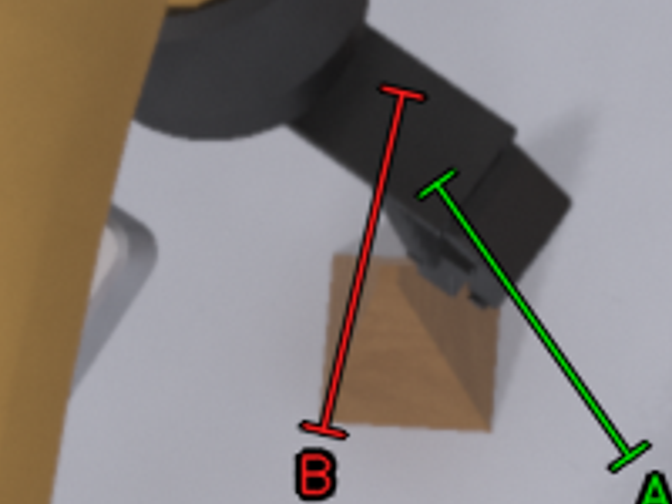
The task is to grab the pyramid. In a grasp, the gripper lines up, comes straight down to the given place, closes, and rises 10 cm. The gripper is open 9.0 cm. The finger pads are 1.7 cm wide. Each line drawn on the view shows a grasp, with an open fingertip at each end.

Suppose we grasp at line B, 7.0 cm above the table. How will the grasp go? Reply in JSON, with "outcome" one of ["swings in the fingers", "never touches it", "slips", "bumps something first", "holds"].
{"outcome": "holds"}
